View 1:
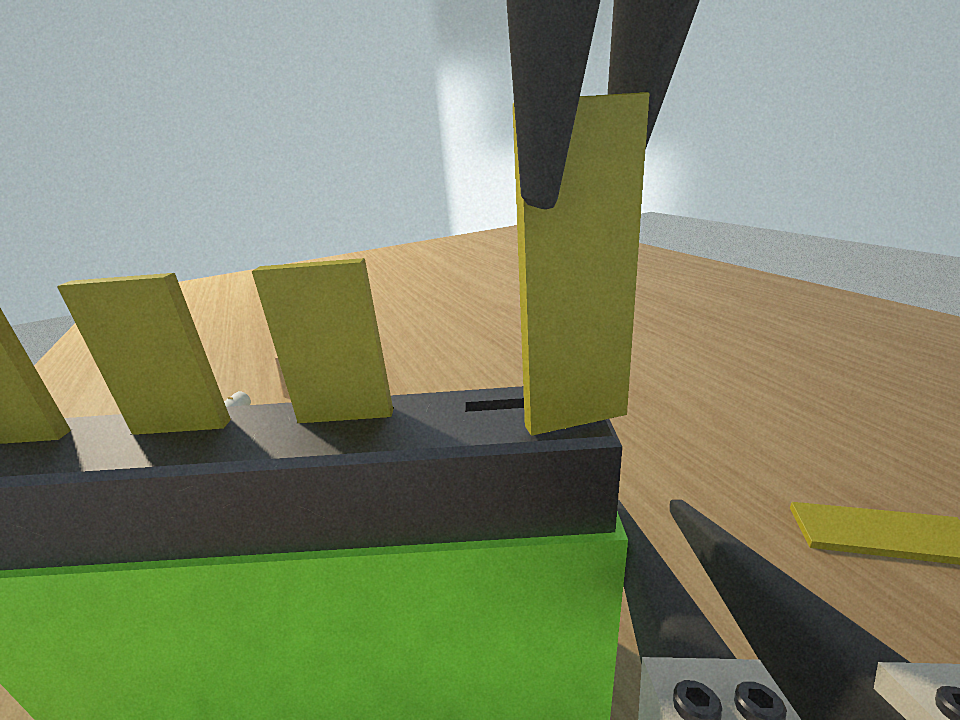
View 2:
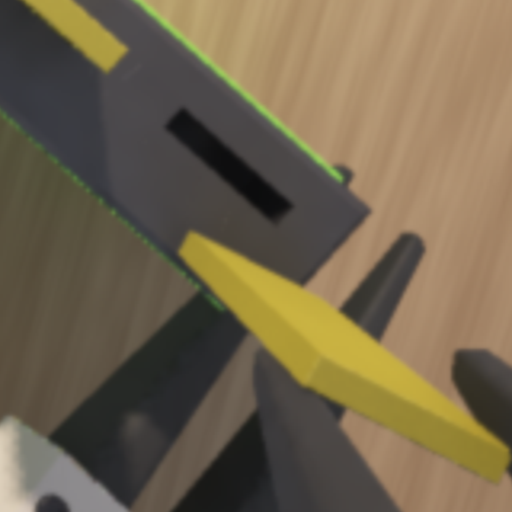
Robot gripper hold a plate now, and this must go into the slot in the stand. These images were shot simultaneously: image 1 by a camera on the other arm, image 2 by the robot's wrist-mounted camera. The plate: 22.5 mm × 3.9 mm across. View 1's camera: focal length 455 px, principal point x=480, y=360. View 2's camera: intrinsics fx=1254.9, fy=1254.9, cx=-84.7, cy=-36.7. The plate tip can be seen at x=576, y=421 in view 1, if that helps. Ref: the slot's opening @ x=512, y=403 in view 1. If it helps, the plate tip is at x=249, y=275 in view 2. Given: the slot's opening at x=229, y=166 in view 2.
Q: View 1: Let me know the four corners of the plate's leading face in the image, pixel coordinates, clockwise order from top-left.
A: x=524, y=426, x=617, y=407, x=627, y=415, x=531, y=436

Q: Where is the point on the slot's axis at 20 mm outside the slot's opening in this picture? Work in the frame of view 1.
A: x=509, y=327

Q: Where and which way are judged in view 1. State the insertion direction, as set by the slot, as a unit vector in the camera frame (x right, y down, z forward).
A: [0.07, 0.89, 0.45]

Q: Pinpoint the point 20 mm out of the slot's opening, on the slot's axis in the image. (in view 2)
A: x=261, y=192

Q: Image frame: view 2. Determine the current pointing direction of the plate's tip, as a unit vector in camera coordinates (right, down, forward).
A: [0.00, 0.01, 1.00]

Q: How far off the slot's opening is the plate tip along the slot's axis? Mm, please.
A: 1 mm

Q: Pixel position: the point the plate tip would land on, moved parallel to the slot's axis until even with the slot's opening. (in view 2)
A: x=248, y=273

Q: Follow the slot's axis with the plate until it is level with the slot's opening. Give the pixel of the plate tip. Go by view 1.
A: x=576, y=424

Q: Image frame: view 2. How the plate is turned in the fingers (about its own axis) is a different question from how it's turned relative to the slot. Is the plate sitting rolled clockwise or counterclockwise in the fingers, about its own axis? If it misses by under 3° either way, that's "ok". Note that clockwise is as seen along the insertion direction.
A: Clockwise

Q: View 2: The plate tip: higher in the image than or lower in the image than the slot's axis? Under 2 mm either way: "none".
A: Lower

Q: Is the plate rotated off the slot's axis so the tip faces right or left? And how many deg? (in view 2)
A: 1° left

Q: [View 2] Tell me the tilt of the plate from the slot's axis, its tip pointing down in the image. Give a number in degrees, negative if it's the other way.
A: 2

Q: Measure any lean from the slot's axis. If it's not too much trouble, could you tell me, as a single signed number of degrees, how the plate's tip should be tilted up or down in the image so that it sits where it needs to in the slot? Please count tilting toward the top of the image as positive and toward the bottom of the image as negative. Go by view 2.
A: +2°

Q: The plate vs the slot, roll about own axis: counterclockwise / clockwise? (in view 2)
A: Counterclockwise

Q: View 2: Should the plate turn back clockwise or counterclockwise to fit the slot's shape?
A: clockwise

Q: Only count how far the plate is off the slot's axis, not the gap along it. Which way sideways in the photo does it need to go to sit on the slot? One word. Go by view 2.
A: left

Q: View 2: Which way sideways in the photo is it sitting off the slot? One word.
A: right

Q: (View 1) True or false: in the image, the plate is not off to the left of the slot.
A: True
